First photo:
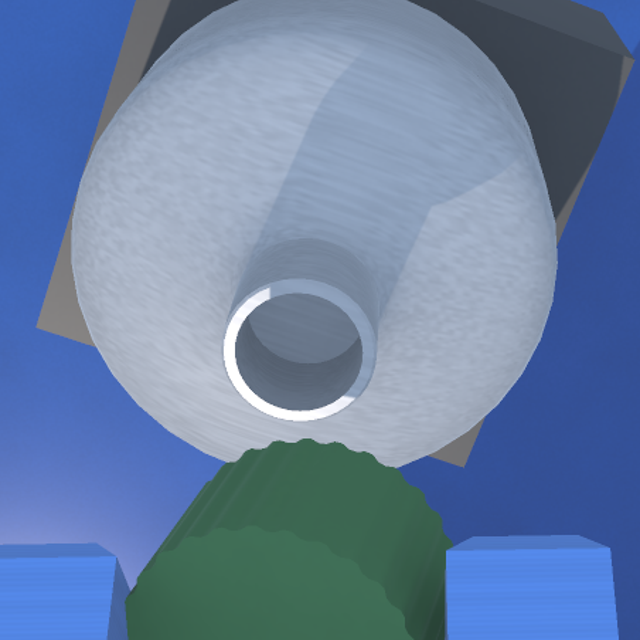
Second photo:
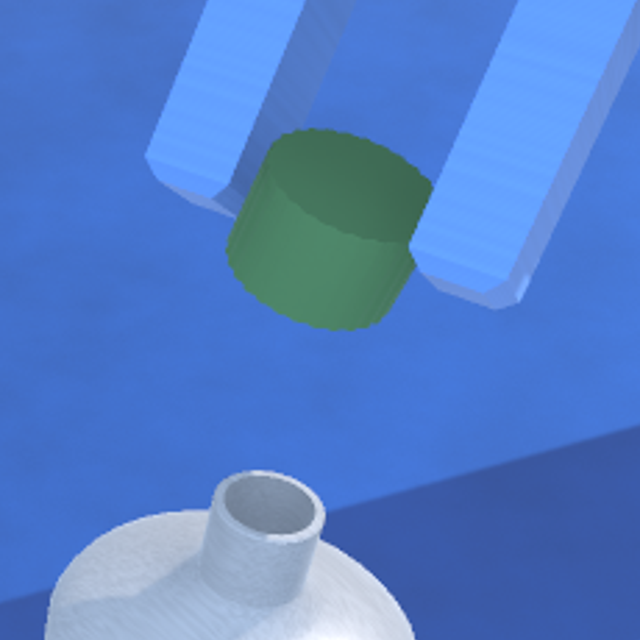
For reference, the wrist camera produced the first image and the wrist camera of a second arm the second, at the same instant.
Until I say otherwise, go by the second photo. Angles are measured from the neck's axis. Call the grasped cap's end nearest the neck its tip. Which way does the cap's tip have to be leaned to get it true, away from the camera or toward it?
Toward
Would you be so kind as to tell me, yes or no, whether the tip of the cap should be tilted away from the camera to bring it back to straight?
No
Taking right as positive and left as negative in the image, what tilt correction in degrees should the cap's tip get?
11°
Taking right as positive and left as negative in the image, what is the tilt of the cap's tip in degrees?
-11°
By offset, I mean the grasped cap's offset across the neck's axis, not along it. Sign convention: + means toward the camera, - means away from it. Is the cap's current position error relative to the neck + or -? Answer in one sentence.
The error is -.
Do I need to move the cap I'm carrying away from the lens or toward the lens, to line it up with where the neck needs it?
I need to move it toward the lens.
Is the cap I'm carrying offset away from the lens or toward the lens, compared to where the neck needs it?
It's offset away from the lens.
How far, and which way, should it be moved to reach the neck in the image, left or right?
2.9 mm right
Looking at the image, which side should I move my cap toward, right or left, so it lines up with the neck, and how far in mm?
Right, 2.9 mm
